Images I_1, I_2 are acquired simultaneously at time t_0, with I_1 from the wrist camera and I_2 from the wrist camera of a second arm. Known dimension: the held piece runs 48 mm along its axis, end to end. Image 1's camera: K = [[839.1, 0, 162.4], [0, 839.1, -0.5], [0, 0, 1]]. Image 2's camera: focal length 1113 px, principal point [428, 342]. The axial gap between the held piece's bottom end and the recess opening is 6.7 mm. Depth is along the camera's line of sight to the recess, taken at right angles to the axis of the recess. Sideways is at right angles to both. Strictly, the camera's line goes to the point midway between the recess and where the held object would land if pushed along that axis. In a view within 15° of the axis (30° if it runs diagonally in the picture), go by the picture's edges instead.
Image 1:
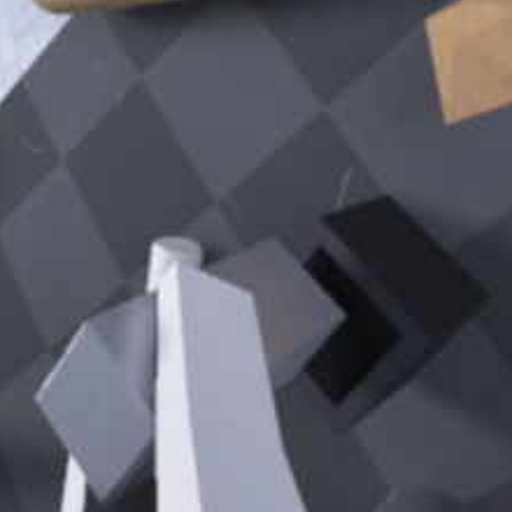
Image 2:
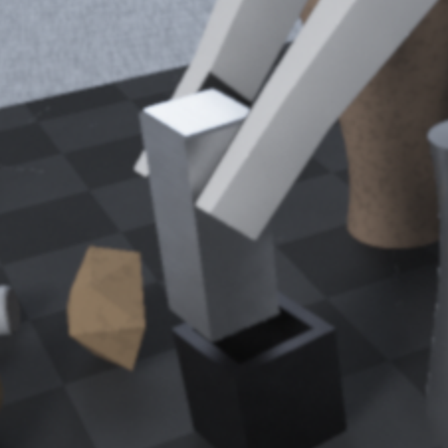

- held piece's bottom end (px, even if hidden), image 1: [285, 306]
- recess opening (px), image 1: [328, 325]
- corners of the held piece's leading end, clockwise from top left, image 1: [277, 242], [341, 313], [293, 370], [234, 299]
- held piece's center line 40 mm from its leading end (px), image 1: [131, 393]
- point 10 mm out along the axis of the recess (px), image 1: [299, 341]
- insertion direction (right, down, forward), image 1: [0.64, 0.03, 0.77]
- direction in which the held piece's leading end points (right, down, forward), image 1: [0.65, -0.03, 0.76]
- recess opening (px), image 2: [252, 328]
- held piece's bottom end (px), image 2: [224, 313]
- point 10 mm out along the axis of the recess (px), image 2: [246, 291]
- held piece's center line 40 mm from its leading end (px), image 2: [204, 147]
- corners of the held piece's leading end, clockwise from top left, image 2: [175, 311], [235, 287], [273, 315], [213, 342]
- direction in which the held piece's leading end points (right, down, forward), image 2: [0.00, 0.82, 0.57]
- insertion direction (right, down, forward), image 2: [0.05, 0.83, 0.55]
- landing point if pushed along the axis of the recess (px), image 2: [229, 339]
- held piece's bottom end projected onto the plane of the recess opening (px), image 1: [305, 297]

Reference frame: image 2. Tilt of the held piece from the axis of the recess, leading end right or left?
left

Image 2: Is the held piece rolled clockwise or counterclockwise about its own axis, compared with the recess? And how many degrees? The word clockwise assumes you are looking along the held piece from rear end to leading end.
0.0°

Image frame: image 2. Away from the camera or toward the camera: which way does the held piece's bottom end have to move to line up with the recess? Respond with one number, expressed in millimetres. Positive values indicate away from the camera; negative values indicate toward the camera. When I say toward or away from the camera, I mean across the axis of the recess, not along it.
+3

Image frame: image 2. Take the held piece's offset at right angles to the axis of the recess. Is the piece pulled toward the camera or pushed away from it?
pulled

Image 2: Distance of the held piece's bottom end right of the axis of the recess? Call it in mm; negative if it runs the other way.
-6

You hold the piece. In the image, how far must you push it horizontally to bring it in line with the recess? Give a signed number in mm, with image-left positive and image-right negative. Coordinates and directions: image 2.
-6 mm

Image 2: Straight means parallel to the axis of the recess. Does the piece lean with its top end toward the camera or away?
toward

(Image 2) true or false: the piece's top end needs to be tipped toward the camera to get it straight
false

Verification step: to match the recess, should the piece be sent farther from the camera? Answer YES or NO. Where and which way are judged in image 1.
NO

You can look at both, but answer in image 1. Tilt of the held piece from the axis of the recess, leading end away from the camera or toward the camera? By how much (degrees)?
toward, 2.3°

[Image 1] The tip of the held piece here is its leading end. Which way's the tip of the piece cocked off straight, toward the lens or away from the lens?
Toward
